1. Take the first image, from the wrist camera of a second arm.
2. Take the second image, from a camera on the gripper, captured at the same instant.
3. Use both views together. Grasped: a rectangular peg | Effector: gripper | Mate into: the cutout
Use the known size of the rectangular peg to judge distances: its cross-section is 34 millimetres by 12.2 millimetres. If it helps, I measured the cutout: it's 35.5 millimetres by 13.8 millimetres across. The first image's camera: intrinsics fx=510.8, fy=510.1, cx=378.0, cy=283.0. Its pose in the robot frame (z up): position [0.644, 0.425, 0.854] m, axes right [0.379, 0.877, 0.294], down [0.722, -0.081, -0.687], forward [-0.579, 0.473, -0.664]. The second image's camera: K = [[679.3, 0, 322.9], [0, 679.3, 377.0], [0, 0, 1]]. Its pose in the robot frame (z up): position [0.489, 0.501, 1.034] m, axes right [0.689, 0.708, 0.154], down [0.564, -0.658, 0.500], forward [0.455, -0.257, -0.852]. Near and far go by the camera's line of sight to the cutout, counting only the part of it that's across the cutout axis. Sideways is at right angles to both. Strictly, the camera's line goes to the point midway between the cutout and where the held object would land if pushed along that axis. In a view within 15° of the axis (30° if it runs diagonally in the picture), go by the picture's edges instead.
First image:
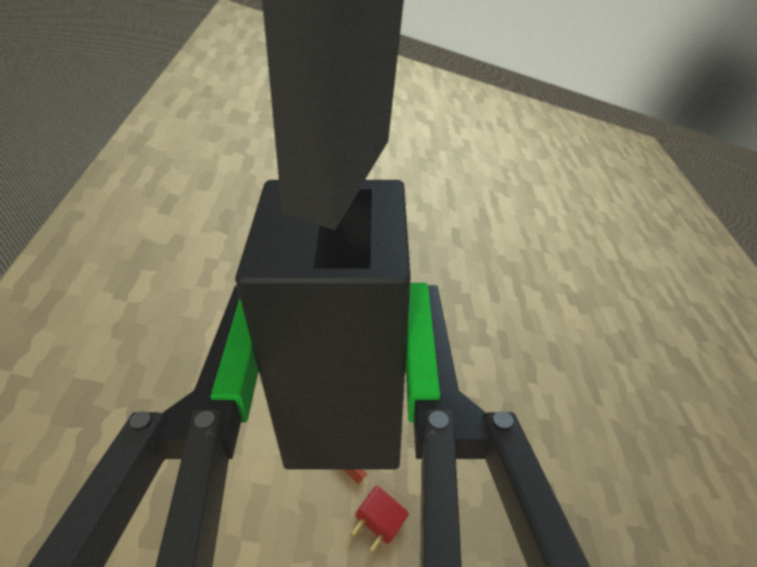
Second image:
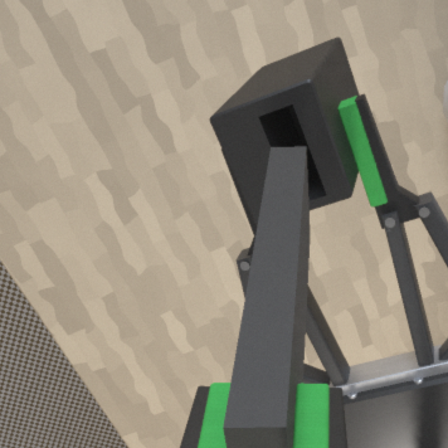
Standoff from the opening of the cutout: 19.5 mm
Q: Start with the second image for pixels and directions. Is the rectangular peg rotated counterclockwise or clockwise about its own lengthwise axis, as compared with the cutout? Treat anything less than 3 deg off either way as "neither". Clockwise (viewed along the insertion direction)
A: Clockwise
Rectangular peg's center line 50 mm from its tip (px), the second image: x=283, y=267
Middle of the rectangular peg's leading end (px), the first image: x=339, y=174
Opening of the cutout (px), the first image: x=345, y=225
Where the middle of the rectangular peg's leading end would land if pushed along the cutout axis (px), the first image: x=343, y=241
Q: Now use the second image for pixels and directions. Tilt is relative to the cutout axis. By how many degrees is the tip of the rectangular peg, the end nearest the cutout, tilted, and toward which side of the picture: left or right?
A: 8.9° to the left
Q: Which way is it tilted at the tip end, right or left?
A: left
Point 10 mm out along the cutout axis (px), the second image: x=288, y=165
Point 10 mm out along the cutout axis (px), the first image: x=343, y=192
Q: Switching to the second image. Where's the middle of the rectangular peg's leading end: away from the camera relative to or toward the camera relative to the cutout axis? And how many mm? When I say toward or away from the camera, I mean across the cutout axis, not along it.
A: Away, 4.9 mm
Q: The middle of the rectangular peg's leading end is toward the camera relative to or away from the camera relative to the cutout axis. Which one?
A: Away
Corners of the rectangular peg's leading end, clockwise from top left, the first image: x=342, y=128, x=388, y=141, x=335, y=230, x=281, y=213
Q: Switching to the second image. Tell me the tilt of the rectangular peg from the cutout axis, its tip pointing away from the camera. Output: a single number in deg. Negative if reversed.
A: -1.9
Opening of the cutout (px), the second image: x=293, y=157
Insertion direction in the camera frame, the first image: [0.00, 0.74, 0.68]
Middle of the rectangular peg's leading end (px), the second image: x=291, y=193
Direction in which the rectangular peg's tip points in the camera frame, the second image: [0.01, -0.66, 0.75]
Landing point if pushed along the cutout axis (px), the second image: x=300, y=175
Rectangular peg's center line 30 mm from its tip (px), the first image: x=342, y=44
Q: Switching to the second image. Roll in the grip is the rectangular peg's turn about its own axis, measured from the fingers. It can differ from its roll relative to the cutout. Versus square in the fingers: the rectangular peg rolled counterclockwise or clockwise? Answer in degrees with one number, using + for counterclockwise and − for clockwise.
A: 1.9
